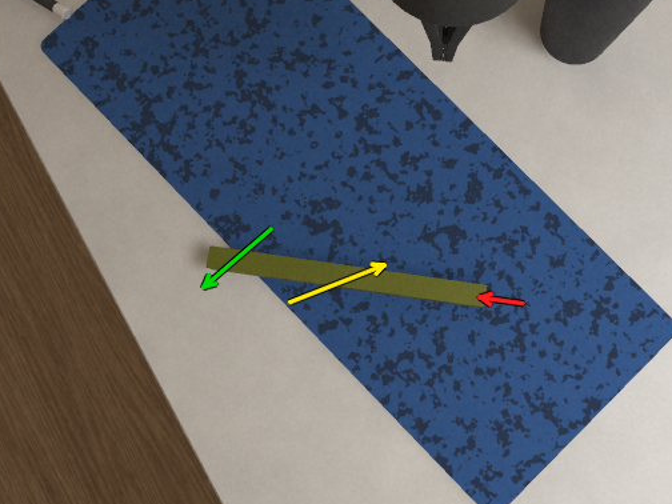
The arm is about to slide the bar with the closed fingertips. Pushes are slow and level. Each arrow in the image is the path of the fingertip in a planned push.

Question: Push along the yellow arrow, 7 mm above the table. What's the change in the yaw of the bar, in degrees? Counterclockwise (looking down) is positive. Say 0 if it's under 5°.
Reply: 0
